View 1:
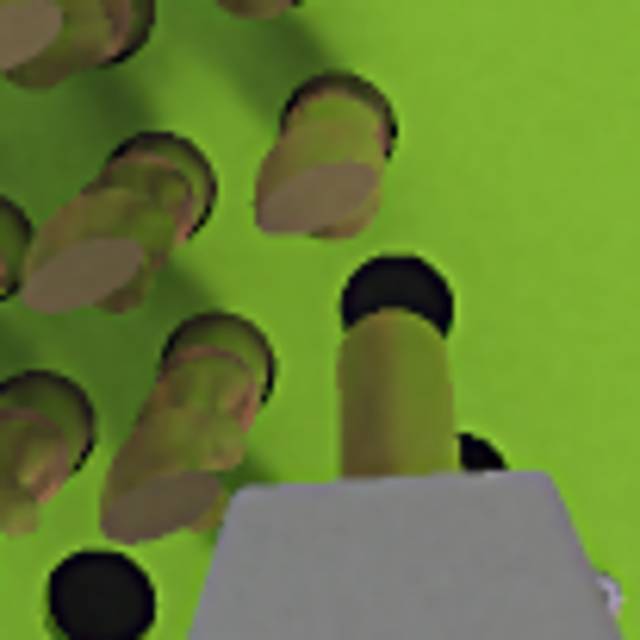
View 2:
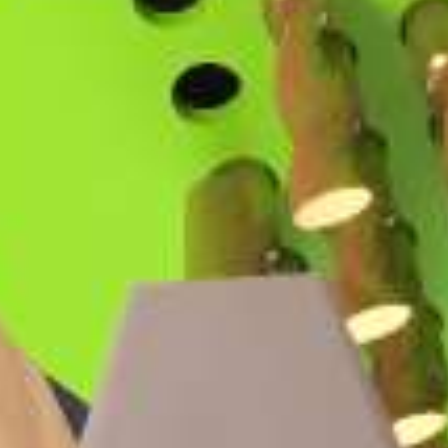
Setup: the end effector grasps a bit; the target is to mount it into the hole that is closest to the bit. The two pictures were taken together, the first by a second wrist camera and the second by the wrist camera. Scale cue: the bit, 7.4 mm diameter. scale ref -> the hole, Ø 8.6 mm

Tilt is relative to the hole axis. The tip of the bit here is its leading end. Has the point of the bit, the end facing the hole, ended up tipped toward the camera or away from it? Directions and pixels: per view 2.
Away from it

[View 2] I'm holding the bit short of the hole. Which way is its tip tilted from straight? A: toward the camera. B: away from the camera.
B

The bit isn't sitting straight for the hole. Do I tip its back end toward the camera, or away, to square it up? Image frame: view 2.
Away
